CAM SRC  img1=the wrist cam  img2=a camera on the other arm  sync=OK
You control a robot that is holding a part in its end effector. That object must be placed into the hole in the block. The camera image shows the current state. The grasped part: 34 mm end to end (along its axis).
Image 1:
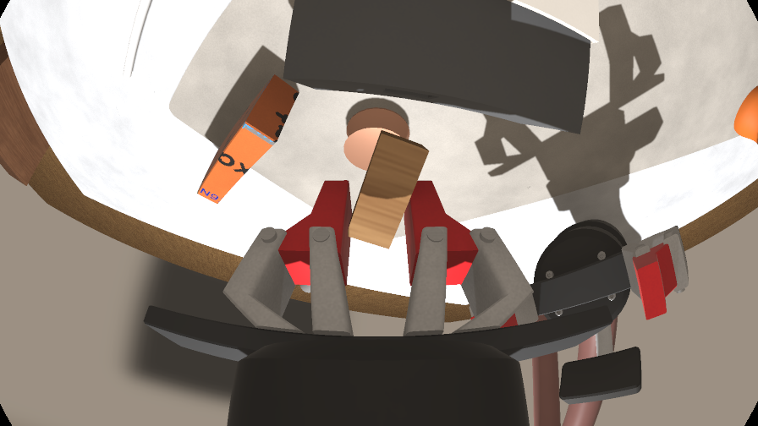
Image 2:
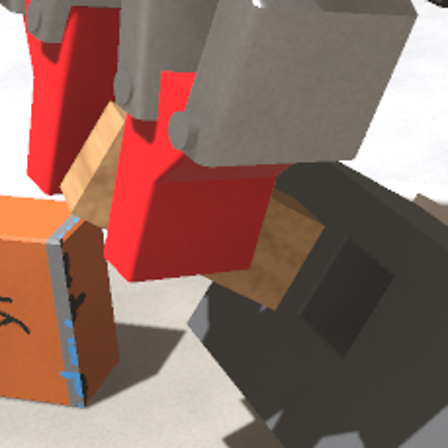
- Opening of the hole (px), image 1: (408, 94)
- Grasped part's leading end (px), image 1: (403, 139)
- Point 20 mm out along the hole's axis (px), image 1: (400, 154)
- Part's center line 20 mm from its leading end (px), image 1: (382, 195)
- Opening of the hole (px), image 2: (343, 295)
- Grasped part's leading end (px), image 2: (285, 252)
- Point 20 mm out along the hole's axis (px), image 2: (252, 253)
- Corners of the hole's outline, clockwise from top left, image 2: (345, 237), (392, 276), (341, 357), (298, 313)
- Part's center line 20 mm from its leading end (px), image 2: (176, 197)
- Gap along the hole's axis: 15 mm
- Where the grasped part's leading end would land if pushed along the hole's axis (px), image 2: (351, 283)
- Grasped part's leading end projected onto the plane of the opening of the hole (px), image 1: (410, 93)
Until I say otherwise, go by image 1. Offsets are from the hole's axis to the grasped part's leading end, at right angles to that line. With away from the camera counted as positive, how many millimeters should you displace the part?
2 mm
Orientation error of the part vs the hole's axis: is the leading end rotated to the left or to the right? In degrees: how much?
12 degrees right
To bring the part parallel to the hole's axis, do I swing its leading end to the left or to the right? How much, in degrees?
12 degrees left
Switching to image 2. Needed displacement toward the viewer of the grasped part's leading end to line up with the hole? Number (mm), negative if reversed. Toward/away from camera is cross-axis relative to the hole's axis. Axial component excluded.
-1
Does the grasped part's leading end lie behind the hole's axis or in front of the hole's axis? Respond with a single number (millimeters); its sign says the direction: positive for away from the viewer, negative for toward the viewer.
-1
